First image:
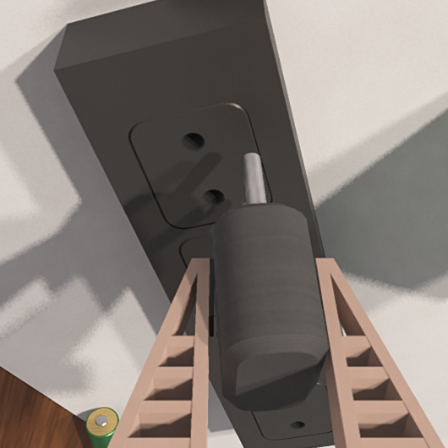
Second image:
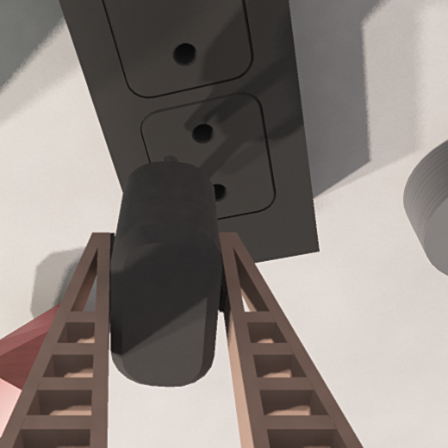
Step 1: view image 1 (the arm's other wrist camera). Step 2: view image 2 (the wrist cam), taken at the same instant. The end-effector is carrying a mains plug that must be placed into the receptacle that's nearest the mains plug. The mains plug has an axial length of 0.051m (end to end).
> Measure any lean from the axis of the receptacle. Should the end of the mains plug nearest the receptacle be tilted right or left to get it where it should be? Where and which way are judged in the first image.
right
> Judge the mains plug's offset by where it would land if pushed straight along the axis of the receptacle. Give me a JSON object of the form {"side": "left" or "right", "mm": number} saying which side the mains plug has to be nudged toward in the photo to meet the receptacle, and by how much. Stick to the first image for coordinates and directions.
{"side": "left", "mm": 11.1}
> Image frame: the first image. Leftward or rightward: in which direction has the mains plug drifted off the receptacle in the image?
Rightward
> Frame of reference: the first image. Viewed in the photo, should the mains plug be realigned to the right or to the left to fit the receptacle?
Left
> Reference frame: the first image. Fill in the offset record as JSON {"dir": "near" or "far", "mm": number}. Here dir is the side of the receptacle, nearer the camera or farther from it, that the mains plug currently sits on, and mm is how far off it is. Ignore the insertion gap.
{"dir": "near", "mm": 3.6}
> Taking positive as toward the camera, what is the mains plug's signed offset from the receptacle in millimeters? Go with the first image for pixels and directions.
+3.6 mm
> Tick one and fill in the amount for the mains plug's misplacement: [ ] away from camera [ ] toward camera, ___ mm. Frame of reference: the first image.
Toward camera, 3.6 mm
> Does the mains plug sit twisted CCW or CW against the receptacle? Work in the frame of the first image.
It sits twisted 15° CW.
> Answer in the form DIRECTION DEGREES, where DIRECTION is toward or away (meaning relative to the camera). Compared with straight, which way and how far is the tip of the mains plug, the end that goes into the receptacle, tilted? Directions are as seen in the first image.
toward 12
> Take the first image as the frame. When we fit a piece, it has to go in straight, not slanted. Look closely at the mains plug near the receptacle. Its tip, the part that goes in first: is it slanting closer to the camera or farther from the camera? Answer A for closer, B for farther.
A
